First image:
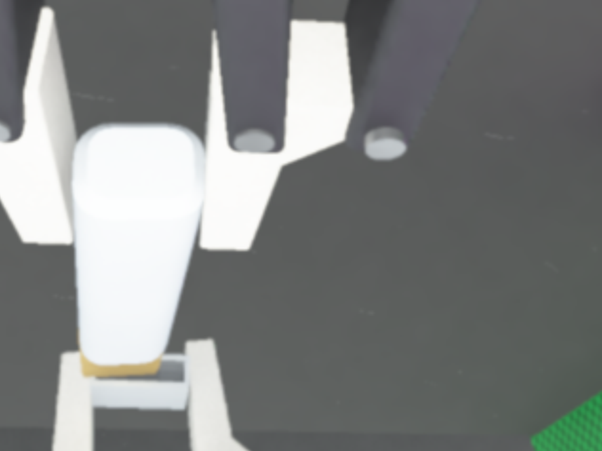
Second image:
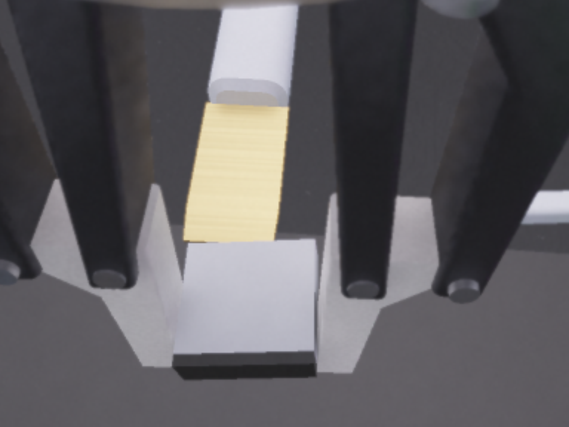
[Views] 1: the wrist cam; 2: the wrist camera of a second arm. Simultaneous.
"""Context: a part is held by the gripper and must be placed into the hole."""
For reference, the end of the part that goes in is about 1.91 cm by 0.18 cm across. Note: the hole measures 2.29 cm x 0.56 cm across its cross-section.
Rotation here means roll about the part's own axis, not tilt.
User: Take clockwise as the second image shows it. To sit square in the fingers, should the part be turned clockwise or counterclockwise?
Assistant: counterclockwise
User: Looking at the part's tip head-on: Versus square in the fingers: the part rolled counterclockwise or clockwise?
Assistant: clockwise
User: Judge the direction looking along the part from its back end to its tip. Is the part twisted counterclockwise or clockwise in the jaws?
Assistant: counterclockwise
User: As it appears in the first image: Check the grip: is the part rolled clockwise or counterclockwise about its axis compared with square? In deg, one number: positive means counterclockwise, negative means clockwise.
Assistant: 5
